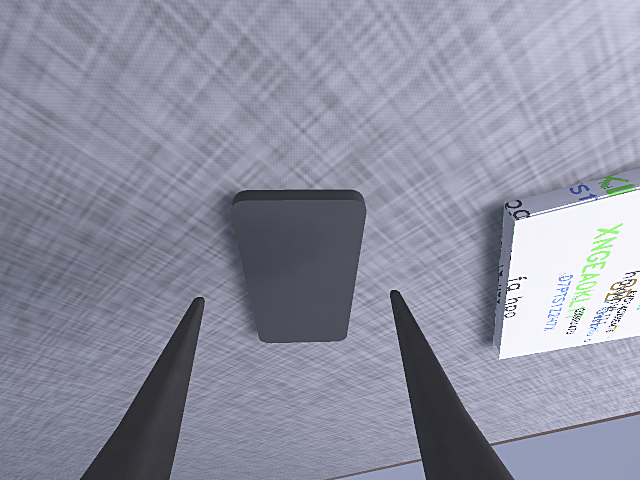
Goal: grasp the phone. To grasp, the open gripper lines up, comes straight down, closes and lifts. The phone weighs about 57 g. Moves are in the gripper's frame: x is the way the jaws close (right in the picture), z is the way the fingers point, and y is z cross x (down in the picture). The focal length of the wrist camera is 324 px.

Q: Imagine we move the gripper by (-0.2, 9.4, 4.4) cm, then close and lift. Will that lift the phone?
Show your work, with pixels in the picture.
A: Open fingertips: (247, 323) and (356, 319)
Their height above the table: 0.2 cm
Way in: clear.
The fingers overlap it by 0.6 cm from their tips.
Width at the pads: 6.4 cm
Once gripped, the pads press on it head-on.
Weight: about 57 g
Center of mass: (301, 283), 4.8 cm horizontally from the middle of where it's gripped
The pads can hold that.
Answer: Yes.
